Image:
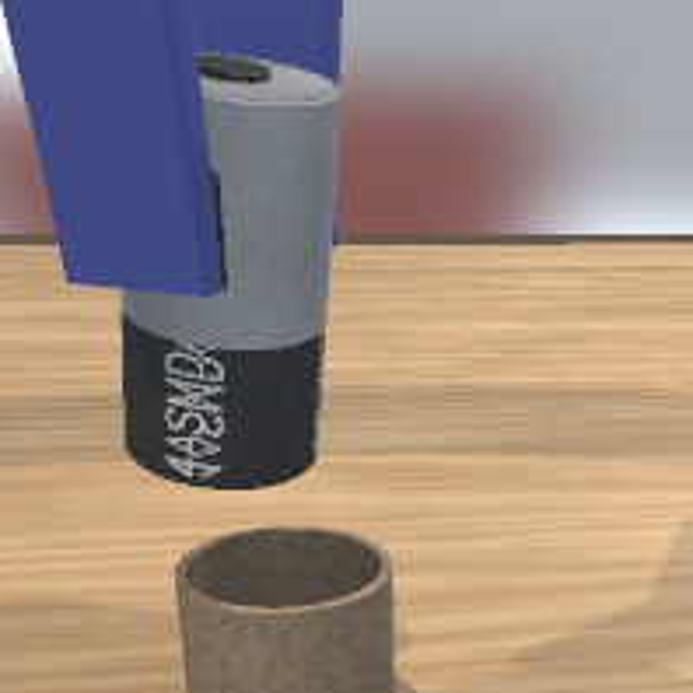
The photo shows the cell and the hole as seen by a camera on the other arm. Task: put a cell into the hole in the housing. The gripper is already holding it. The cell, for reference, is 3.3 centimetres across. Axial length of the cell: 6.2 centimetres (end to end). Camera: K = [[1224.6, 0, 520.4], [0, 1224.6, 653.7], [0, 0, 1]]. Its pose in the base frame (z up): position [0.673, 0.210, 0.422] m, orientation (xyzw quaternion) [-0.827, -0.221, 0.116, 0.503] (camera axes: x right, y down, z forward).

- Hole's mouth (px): [284, 566]
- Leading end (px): [222, 447]
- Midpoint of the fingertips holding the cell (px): [212, 263]
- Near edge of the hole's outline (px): [289, 607]
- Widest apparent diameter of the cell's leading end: 192 px
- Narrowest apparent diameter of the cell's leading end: 83 px
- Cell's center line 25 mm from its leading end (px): [225, 309]
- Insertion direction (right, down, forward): [-0.03, 0.88, 0.47]
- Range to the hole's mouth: 22.5 cm
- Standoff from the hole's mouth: 20.1 mm
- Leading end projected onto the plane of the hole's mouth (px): [231, 552]

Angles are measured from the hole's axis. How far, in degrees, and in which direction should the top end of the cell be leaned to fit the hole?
5.7° to the left

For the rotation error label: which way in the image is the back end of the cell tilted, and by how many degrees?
Right, 5.7°

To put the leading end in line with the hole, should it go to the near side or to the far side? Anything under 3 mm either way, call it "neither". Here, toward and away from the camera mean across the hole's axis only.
Near side

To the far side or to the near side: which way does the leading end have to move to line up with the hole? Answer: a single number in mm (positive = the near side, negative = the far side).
7.8

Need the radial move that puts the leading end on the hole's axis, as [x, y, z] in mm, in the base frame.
[12.1, 0.2, 0.0]

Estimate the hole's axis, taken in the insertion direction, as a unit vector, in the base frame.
[0.00, 0.00, -1.00]

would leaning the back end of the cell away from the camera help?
yes
